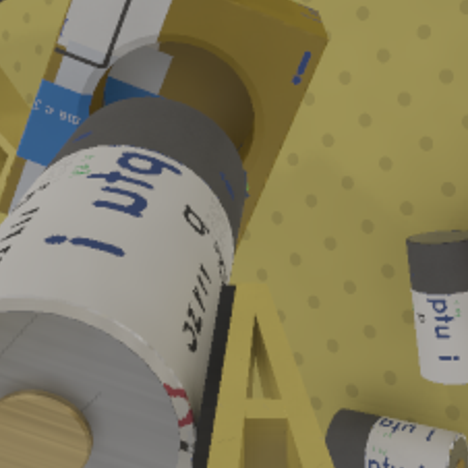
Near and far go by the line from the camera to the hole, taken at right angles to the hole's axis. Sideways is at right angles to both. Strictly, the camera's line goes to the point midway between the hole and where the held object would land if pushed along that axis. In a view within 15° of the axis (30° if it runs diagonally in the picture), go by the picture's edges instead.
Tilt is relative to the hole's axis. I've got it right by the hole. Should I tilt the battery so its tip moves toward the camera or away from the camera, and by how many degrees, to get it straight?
Tip away from the camera, 5°
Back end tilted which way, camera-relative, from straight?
Away from the camera.
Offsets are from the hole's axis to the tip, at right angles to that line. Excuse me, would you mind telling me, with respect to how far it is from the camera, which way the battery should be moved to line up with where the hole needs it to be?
Nearer the camera
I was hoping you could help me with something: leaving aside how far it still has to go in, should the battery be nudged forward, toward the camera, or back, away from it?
forward
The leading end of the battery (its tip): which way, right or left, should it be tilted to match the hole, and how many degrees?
Left, 2°
